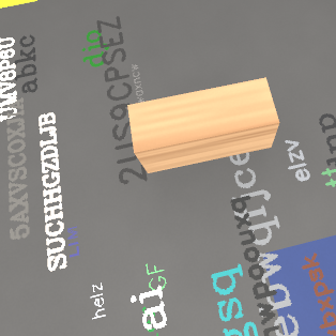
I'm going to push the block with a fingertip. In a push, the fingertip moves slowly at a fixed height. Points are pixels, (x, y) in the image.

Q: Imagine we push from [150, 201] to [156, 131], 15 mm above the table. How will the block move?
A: It slides, and turns clockwise by about 35° (seen from above).
